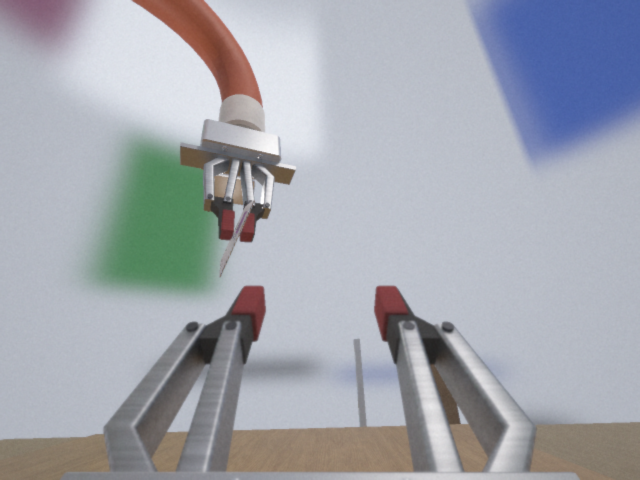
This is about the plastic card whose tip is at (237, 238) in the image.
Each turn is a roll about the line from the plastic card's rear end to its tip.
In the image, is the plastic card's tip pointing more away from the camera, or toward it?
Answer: toward

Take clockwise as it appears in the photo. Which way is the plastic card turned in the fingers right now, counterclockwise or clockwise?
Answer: clockwise
